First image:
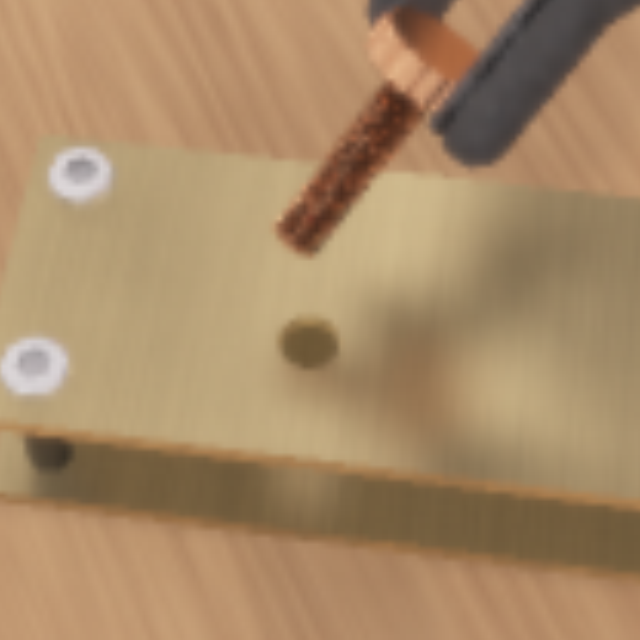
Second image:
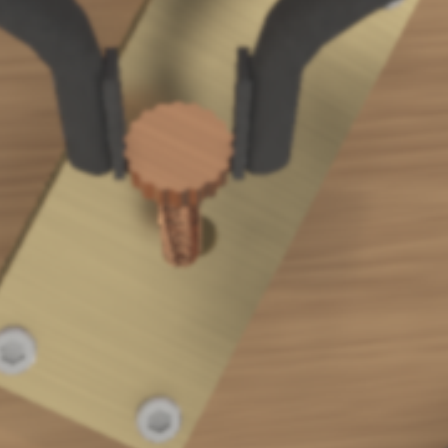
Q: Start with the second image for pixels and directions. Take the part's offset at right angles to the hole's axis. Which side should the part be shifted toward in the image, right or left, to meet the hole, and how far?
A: Right, 4.1 mm
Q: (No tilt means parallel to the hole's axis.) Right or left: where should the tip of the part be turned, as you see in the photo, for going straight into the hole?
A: left
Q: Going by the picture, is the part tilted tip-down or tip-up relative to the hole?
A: tip-down
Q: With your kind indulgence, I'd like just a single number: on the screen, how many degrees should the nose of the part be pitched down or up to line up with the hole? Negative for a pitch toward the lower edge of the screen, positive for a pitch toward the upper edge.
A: +40°
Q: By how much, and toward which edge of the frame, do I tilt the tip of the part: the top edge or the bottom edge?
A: 40° toward the top edge
